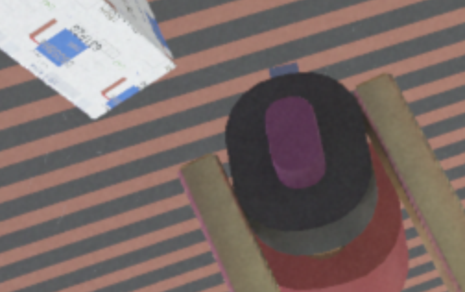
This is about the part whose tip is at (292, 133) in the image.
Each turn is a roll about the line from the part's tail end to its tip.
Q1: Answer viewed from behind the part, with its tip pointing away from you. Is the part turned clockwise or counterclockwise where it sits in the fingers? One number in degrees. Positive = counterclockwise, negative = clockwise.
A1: 14

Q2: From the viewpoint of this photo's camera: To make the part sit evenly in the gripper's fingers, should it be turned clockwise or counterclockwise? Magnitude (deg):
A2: counterclockwise, 14 deg

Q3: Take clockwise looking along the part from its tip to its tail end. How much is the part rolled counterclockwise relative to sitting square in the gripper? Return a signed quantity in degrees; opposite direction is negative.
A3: -14

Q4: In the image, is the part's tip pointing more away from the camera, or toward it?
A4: toward

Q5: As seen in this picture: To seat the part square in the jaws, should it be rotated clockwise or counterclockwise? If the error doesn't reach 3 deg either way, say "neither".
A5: counterclockwise
